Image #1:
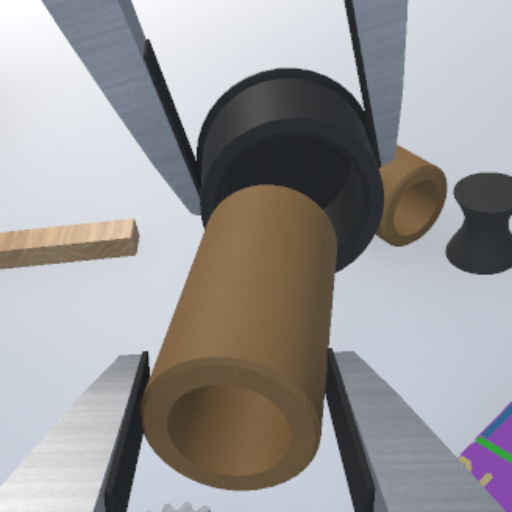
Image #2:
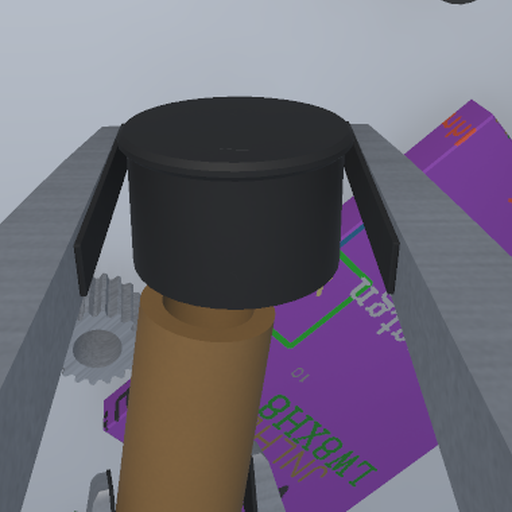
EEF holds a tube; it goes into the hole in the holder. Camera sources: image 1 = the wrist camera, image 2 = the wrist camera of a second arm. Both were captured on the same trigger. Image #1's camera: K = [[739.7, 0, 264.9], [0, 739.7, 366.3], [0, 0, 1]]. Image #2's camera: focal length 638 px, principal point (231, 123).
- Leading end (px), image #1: (270, 246)
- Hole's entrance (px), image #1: (292, 208)
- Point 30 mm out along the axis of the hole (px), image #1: (304, 290)
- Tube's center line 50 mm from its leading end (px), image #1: (231, 421)
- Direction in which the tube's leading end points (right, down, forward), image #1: [0.12, -0.63, 0.77]
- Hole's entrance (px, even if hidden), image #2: (236, 252)
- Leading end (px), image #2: (208, 303)
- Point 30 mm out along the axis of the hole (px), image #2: (237, 387)
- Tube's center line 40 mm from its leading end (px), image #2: (183, 477)
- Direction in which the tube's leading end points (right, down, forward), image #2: [0.14, -0.96, -0.23]
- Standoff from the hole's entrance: 11.3 mm
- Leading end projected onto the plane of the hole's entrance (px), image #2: (207, 250)
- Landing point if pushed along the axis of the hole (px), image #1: (267, 218)
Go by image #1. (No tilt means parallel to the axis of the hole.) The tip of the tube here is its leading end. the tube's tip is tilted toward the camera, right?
no
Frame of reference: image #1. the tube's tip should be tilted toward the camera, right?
yes
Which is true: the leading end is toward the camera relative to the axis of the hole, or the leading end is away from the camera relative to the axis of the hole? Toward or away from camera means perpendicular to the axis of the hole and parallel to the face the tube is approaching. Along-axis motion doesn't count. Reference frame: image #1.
Away
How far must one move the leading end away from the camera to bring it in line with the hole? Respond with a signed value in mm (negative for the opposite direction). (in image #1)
-1.7
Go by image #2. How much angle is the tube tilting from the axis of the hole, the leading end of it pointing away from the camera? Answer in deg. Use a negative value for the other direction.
3
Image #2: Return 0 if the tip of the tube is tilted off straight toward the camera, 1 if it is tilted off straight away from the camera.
1
